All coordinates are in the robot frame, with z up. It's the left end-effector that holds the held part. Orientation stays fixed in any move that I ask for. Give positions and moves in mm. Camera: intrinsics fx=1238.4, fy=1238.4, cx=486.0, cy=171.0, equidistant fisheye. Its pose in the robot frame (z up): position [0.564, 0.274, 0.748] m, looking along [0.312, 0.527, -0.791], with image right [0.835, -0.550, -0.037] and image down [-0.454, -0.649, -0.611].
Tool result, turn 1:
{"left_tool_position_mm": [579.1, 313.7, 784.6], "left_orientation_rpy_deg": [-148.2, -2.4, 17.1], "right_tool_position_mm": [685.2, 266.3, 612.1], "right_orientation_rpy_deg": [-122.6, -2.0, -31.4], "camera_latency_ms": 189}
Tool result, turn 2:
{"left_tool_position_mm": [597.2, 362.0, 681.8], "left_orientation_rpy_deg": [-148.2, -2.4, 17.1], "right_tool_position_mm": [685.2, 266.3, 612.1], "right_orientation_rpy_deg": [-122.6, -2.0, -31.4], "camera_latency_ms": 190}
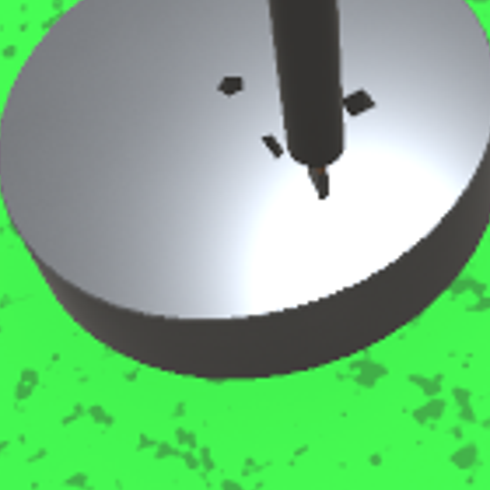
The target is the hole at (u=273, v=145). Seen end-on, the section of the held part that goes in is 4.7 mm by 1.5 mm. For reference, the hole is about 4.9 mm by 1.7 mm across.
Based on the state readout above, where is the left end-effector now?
[597.2, 362.0, 681.8]
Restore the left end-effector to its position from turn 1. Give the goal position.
[579.1, 313.7, 784.6]
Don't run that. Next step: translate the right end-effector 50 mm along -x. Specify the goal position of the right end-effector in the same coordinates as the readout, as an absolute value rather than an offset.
[635.2, 266.3, 612.1]
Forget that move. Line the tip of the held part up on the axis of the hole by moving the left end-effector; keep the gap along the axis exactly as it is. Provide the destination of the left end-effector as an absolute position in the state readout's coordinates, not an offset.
[597.8, 380.3, 681.8]
